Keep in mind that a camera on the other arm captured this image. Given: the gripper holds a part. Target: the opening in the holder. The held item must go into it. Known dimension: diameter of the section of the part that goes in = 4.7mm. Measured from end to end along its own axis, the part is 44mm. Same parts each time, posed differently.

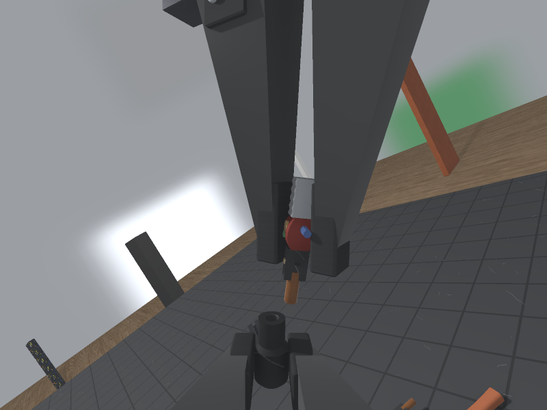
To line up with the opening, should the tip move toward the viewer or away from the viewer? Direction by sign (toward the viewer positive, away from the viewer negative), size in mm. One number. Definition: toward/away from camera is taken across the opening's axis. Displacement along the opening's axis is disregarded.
-8.3

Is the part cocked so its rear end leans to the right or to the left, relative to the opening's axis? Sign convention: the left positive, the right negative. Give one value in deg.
-6.3
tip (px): (290, 301)
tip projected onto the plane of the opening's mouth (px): (289, 329)
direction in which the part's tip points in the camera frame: [-0.12, 0.98, 0.16]
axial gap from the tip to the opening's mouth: 10.8 mm

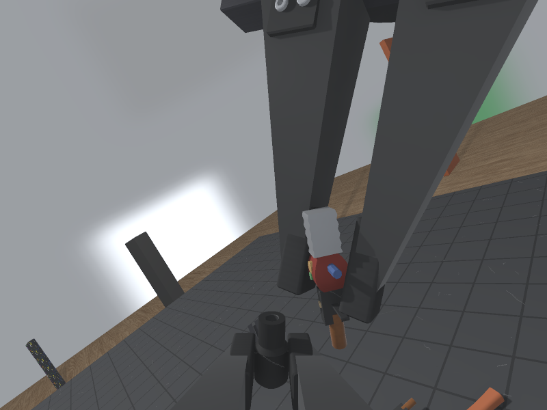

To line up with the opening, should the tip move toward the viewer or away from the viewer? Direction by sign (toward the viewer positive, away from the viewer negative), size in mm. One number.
-17.6

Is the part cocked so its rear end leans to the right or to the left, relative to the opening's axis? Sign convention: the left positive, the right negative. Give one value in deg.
10.4
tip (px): (339, 344)
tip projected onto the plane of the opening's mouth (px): (339, 350)
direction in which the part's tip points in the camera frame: [0.18, 0.97, 0.14]
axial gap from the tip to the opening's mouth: 2.0 mm

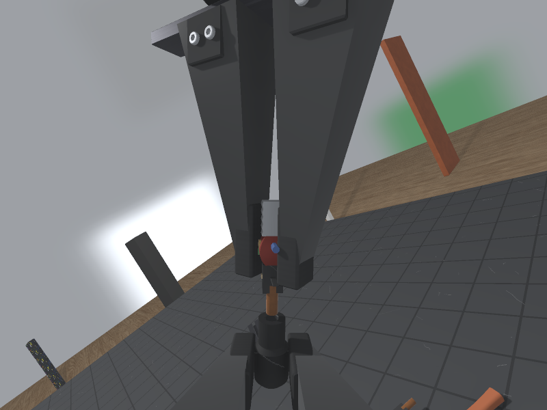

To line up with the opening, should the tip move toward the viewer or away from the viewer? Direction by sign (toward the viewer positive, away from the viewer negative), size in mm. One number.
0.0

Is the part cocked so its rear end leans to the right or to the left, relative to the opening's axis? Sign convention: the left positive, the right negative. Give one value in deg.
0.0
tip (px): (271, 312)
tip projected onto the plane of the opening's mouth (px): (271, 317)
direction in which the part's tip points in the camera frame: [-0.01, 1.00, 0.09]
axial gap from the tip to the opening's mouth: 1.9 mm

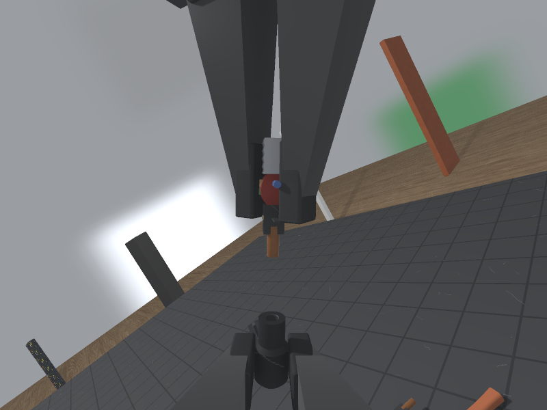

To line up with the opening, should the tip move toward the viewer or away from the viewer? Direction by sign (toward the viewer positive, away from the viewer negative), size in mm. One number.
0.1

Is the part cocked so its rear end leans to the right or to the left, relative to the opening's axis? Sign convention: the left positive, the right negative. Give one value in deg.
-0.3
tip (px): (272, 255)
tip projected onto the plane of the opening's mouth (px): (272, 317)
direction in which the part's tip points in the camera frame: [-0.02, 0.99, 0.10]
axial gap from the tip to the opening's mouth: 24.8 mm

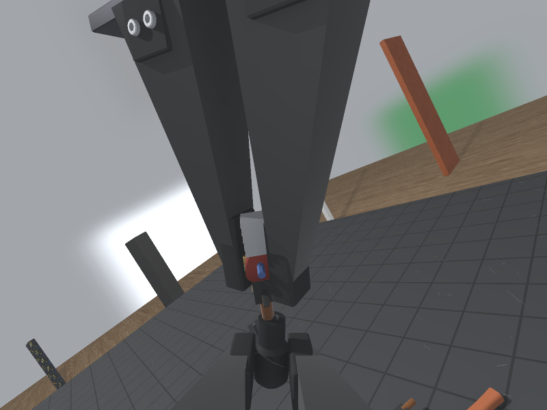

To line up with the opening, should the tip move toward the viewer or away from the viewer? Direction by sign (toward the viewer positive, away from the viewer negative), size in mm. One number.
-0.5

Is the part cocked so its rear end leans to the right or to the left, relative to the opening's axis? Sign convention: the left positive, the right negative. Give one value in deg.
6.7
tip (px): (268, 315)
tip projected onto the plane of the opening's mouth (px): (268, 318)
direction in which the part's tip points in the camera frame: [0.11, 0.90, 0.42]
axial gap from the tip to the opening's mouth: 0.9 mm

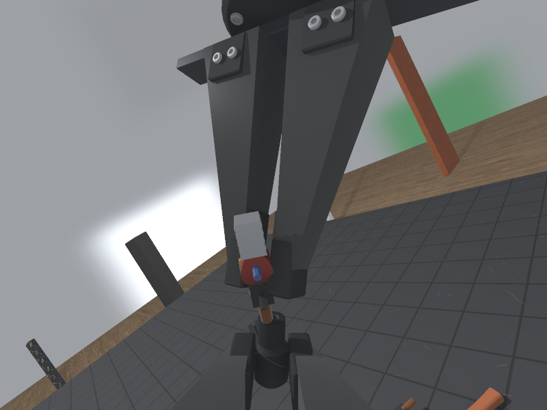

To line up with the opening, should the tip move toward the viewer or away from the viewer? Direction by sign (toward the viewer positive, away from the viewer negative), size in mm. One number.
-2.9

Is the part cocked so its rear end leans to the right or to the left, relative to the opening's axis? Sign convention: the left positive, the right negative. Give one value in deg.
8.6
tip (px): (267, 319)
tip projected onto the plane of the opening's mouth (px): (267, 321)
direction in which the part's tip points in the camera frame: [0.14, 0.90, 0.42]
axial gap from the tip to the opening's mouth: 1.0 mm
